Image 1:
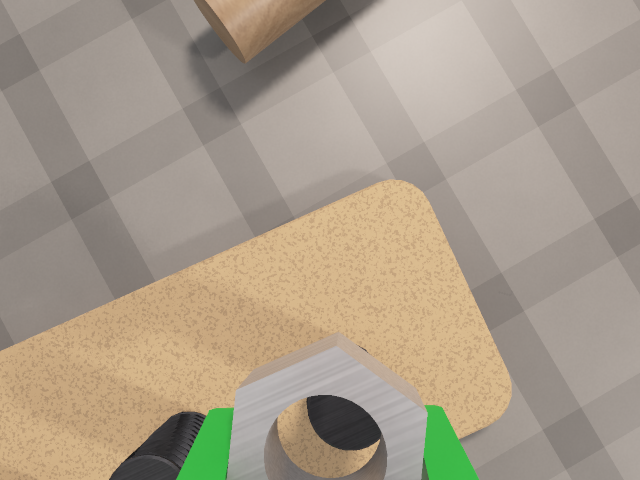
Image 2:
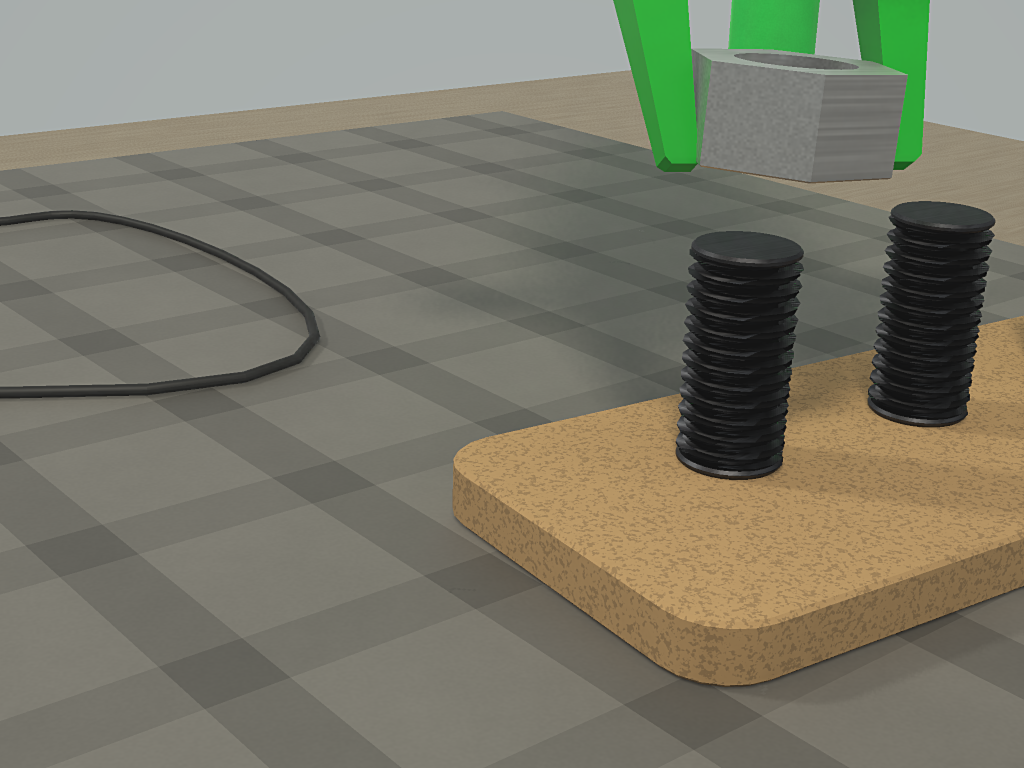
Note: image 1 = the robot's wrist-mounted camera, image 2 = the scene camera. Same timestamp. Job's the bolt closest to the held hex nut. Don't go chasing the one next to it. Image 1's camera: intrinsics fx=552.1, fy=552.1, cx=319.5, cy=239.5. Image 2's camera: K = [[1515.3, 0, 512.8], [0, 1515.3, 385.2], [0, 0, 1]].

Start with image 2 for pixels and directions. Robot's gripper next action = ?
Swing the held hex nut's tail end 2 degrees left and 3 degrees towards the camera, pivoting on its leading end. Move the held hex nut 4.6 mm left and 1.7 mm towards the camera. Then push it straight on.
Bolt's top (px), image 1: (350, 407)
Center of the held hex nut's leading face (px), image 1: (329, 425)
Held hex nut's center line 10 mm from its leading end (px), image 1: (327, 442)
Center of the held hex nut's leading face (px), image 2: (782, 163)
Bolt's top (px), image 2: (747, 244)
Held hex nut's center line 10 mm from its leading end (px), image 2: (790, 103)
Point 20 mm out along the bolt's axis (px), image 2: (758, 128)
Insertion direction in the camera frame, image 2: [-0.03, 0.93, 0.35]
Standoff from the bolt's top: 14.2 mm
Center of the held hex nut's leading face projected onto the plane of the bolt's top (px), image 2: (774, 244)
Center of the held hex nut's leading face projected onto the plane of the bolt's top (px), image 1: (328, 407)

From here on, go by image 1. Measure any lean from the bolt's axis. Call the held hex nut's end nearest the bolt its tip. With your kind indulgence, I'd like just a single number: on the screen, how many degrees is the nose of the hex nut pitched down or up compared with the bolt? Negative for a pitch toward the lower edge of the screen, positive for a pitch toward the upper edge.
+2°

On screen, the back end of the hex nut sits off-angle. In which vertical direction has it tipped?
Down
